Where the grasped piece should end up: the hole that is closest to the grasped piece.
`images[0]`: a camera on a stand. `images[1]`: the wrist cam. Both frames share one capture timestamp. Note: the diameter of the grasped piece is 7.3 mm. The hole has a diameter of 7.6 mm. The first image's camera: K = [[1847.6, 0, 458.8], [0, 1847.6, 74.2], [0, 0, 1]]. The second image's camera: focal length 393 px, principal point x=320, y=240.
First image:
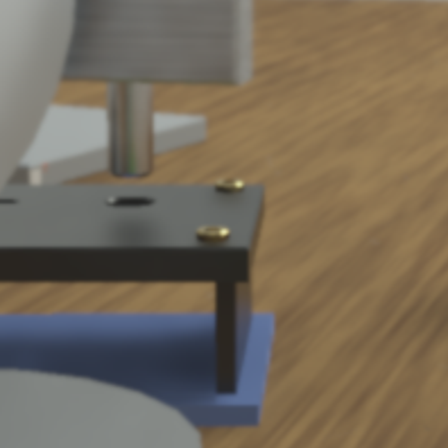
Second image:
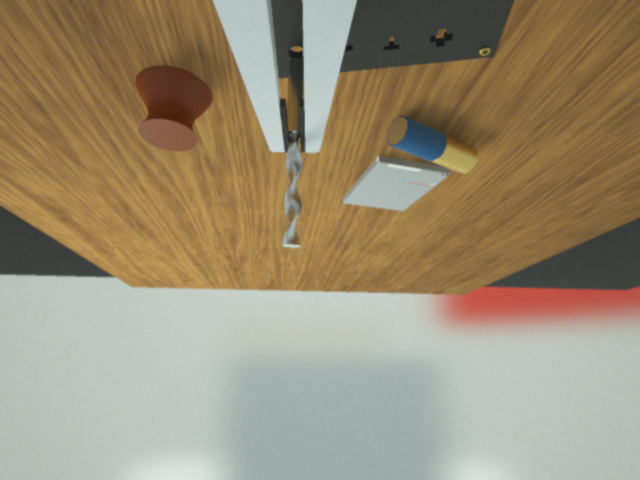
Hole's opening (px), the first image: x=130, y=201
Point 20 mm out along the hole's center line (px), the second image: x=295, y=89
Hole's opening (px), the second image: x=296, y=53
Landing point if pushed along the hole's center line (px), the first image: x=131, y=200
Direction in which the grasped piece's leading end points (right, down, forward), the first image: [-0.01, 0.99, 0.13]

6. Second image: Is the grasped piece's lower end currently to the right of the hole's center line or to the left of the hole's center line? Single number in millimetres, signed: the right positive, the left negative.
0.1
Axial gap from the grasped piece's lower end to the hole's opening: 4.2 mm

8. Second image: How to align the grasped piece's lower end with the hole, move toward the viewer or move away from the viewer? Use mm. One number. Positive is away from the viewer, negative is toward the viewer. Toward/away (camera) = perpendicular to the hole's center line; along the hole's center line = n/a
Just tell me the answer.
-0.8
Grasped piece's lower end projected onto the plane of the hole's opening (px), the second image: x=296, y=55
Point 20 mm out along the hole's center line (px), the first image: x=128, y=75
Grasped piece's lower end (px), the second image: x=296, y=62
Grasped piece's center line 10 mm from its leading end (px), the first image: x=130, y=111
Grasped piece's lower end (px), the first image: x=131, y=174
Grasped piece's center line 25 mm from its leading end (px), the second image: x=295, y=107

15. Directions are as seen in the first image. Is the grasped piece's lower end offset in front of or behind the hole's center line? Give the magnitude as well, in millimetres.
0.7 mm behind
